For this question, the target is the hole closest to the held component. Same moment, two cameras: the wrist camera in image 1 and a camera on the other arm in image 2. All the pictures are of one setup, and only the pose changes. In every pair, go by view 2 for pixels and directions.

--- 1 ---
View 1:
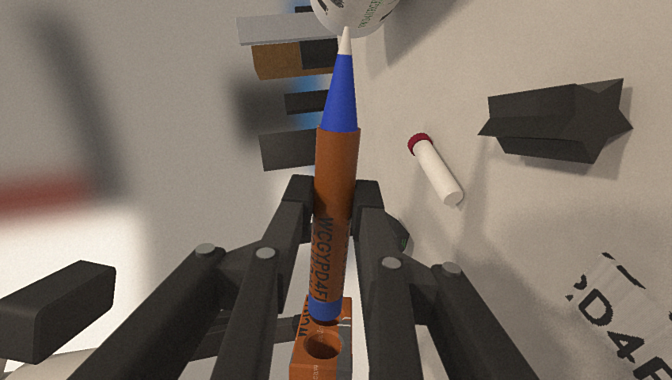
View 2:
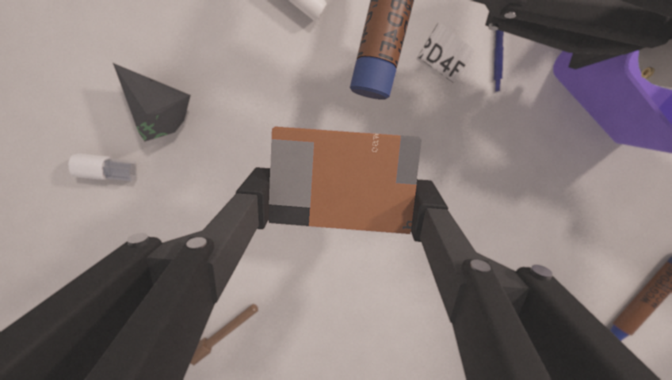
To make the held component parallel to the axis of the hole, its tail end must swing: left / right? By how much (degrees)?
Left, 9°

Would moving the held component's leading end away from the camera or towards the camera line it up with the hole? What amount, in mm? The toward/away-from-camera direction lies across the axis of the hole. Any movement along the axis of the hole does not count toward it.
Away, 1.0 mm

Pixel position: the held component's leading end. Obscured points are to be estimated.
[368, 94]

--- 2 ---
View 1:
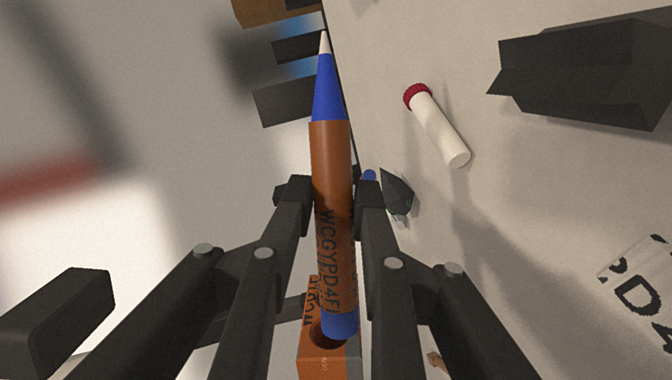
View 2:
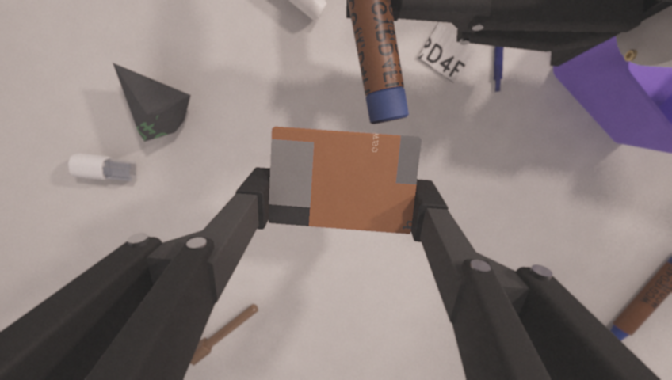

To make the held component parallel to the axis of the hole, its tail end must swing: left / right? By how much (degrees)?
Right, 16°

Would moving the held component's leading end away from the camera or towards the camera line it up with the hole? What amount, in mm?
Towards, 5.6 mm

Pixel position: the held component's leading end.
[389, 120]

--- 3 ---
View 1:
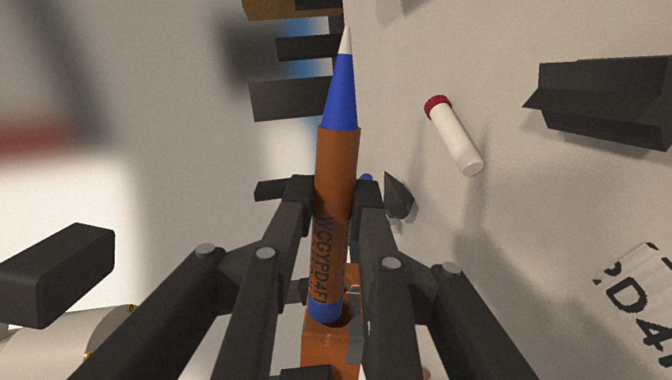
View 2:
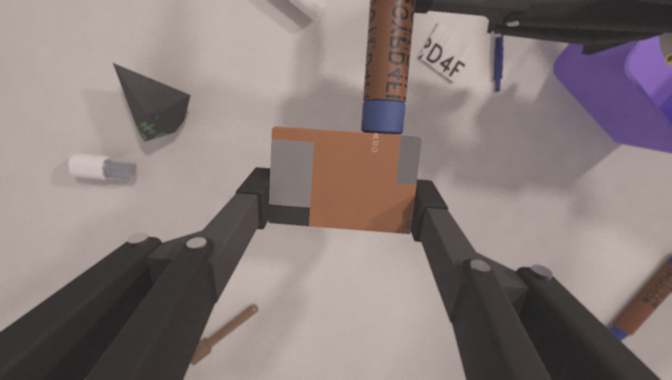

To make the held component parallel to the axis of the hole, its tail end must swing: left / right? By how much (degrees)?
Right, 1°

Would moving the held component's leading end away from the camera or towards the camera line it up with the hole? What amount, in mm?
Away, 5.1 mm

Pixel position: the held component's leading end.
[381, 133]

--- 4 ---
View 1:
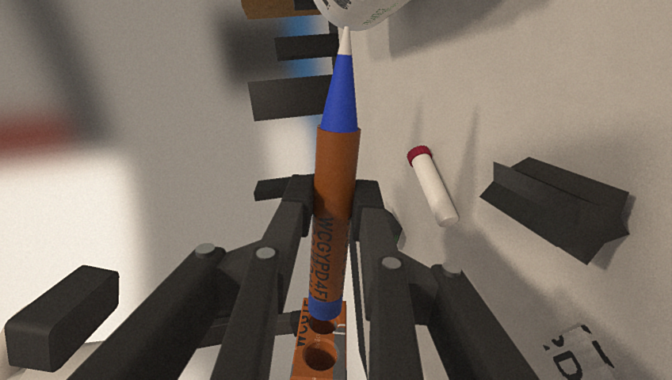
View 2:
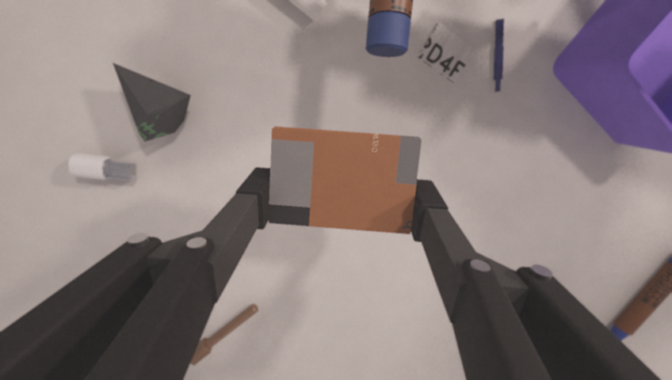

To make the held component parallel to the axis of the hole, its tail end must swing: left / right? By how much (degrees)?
0°

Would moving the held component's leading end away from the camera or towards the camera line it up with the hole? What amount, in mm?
Towards, 0.1 mm

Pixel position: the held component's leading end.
[386, 52]

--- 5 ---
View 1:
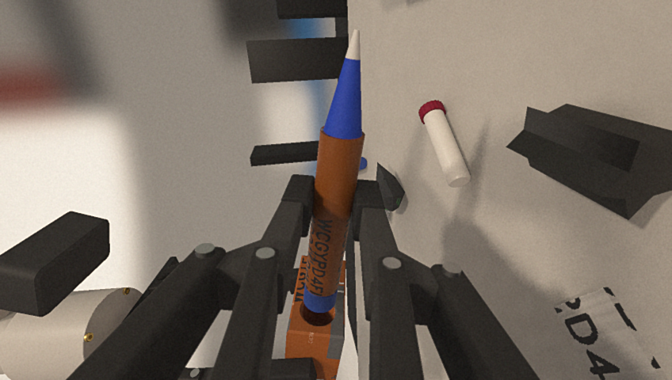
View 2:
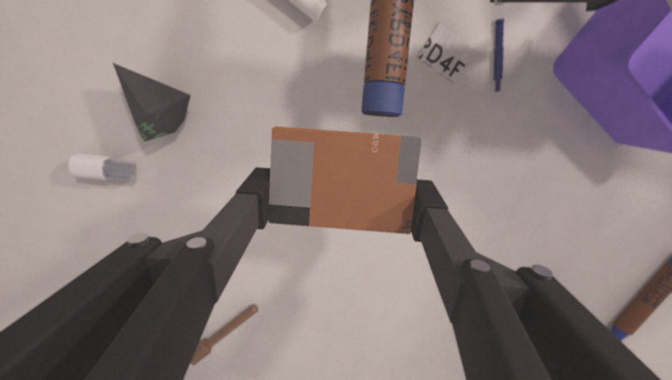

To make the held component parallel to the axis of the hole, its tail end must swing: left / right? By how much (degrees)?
0°

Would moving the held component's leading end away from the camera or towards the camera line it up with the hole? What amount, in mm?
Away, 0.4 mm

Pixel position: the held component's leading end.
[381, 115]
